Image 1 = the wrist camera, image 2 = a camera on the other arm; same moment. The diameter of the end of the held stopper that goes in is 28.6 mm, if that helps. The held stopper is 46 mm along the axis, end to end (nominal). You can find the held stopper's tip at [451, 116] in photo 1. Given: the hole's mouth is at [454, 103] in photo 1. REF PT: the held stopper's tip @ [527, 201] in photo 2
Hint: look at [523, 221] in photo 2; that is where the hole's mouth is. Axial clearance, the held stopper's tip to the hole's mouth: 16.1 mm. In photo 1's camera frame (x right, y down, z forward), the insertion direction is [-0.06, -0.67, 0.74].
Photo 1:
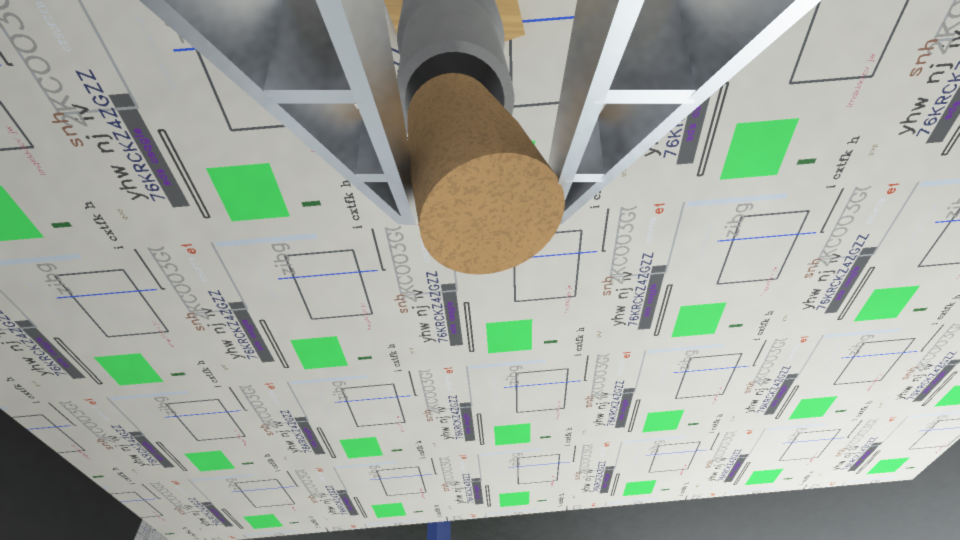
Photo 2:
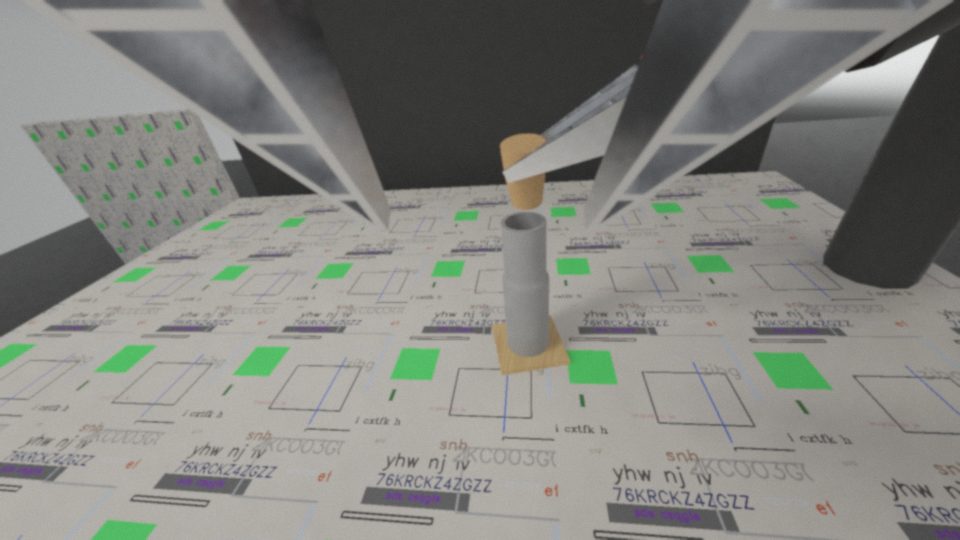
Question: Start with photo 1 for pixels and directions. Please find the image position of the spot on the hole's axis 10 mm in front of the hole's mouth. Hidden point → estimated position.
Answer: [455, 118]

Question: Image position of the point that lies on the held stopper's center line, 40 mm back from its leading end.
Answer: [486, 203]

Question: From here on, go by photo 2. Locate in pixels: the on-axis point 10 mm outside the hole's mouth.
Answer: [522, 209]

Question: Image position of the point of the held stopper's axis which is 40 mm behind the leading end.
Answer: [523, 151]

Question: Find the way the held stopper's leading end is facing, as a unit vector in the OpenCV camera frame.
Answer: [0.14, 0.73, 0.67]

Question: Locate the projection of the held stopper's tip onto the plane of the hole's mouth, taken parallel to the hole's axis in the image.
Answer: [527, 220]

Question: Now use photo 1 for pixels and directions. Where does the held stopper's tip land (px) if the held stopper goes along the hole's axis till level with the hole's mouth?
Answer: [450, 92]

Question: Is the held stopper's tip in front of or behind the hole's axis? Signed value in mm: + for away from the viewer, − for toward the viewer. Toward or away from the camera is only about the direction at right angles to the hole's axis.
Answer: -3.3

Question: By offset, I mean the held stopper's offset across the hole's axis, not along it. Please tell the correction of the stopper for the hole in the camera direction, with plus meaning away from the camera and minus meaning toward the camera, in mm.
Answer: +3.3 mm

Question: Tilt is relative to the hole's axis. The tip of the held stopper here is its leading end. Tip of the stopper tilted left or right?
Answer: Left

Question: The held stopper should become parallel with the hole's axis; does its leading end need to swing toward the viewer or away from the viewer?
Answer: away
